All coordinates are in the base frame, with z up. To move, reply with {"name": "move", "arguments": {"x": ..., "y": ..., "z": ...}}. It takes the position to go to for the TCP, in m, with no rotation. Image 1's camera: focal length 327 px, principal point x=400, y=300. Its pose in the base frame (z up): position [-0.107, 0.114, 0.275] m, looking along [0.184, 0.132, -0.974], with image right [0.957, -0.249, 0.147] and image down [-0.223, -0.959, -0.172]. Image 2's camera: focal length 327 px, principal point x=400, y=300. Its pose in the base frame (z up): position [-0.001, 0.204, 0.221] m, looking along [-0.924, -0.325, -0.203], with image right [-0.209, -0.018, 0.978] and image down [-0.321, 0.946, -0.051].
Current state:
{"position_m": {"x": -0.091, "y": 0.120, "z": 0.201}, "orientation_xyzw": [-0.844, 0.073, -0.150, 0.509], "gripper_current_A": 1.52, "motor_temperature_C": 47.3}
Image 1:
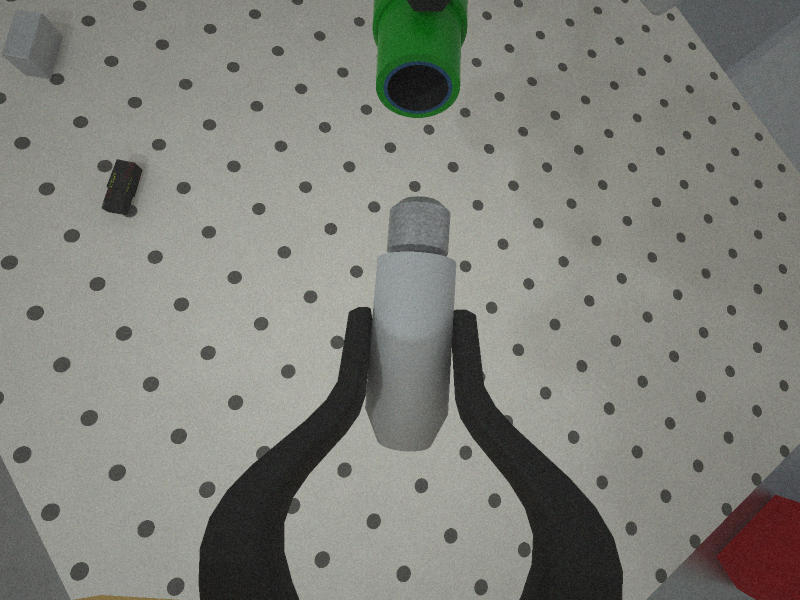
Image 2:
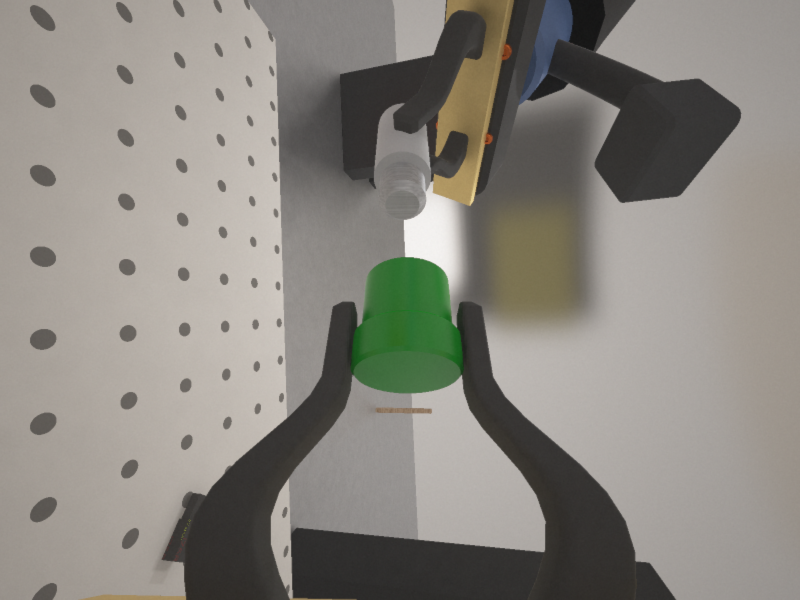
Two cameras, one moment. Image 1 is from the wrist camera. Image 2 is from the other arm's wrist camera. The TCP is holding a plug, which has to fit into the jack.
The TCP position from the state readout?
{"x": -0.091, "y": 0.120, "z": 0.201}
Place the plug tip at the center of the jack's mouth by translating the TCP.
{"name": "move", "arguments": {"x": -0.085, "y": 0.148, "z": 0.204}}
